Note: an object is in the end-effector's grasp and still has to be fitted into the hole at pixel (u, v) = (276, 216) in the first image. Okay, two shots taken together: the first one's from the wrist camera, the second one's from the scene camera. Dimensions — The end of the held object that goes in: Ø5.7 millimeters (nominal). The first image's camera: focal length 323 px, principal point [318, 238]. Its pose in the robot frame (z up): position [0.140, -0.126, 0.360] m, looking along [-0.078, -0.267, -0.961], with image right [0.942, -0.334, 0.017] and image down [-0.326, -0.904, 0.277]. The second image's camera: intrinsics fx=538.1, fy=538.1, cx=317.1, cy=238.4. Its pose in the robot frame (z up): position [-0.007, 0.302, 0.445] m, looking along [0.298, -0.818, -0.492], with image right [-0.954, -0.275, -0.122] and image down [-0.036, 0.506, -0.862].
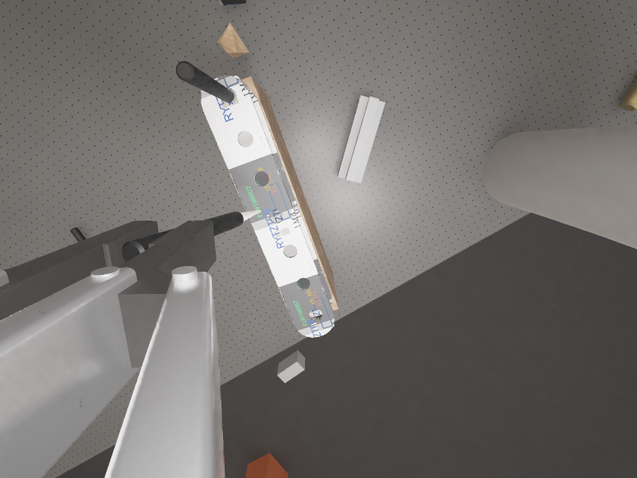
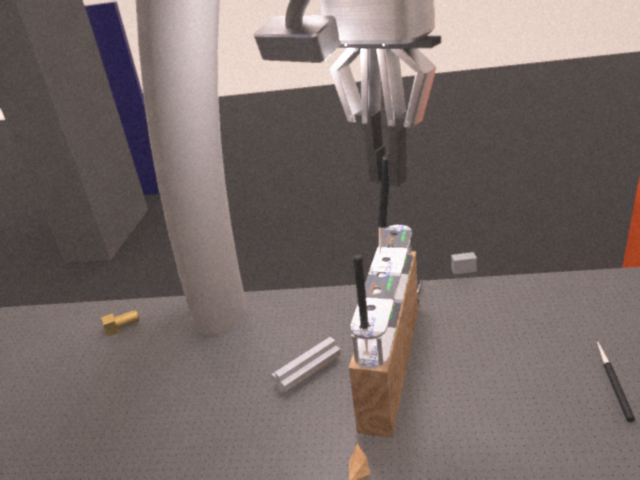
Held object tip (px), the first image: [259, 210]
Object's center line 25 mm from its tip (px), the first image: [244, 216]
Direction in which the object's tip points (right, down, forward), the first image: [0.16, -0.20, 0.97]
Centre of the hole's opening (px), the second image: [381, 274]
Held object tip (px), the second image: [379, 253]
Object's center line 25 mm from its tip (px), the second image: [381, 234]
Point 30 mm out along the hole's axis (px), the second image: [379, 250]
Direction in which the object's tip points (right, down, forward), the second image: [0.02, 0.77, 0.63]
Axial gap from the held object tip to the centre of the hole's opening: 33.1 mm
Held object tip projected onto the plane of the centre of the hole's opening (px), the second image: [381, 280]
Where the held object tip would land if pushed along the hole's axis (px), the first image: [266, 202]
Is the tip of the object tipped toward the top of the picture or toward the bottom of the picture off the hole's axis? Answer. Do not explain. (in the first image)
Down
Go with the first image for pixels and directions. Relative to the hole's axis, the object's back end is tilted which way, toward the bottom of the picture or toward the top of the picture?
Up
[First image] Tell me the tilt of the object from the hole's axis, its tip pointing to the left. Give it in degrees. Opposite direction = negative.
-10
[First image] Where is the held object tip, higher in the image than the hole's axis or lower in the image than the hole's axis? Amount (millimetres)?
10.6 mm higher
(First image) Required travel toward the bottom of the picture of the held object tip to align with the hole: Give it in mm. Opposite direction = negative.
10.6
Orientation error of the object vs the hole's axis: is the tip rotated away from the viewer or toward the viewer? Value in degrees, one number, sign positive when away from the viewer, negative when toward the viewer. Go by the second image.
9
